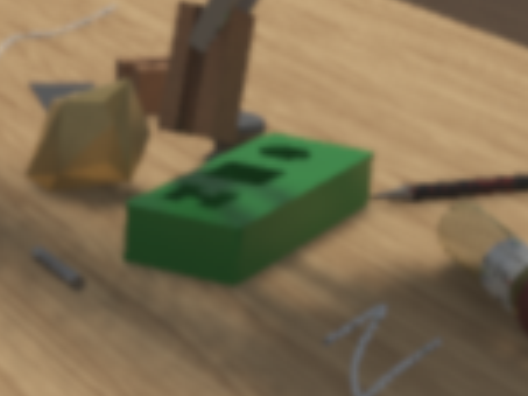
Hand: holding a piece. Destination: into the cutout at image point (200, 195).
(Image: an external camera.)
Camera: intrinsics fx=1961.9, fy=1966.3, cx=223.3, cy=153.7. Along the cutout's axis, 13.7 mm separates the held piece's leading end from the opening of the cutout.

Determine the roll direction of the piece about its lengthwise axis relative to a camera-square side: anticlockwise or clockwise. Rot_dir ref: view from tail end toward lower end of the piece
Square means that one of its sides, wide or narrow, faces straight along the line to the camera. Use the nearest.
Clockwise
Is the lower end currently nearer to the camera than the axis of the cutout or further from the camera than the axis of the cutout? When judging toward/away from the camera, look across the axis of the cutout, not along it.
Further
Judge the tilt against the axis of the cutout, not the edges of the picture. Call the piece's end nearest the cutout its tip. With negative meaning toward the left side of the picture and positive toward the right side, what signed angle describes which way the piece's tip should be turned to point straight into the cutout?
+5.7°
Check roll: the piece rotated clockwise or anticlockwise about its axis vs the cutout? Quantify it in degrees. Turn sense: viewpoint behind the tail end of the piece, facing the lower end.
Unclear from this view: somewhere between 20.0° clockwise and 8.0° anticlockwise. A closer look or another angle would help.
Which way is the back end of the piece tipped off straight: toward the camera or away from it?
The back end is tipped away from the camera.
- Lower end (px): [196, 137]
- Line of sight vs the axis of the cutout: 73.2°
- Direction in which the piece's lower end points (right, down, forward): [-0.17, 0.99, 0.00]
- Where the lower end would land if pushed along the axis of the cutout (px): [193, 173]
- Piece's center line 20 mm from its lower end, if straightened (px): [199, 83]
